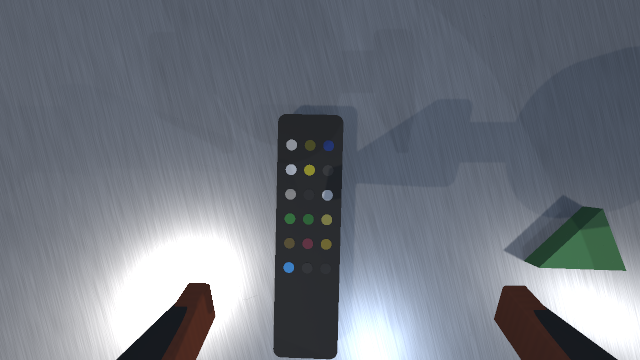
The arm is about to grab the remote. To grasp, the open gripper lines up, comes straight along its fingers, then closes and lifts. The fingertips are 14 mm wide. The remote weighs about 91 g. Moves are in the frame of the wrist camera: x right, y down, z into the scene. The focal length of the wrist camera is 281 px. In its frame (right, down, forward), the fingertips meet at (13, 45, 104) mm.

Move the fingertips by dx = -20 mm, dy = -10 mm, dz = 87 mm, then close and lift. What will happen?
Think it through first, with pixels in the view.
Open fingertips: (232, 231) and (386, 231)
Their height above the table: 9 mm
Way in: clear.
The fingers overlap it by 11 mm from their tips.
Width at the pads: 42 mm
Once gripped, the pads press on it head-on.
Weight: about 91 g
Center of mass: (308, 234)
The pads can hold that.
Answer: It's held firmly, and lifts cleanly.
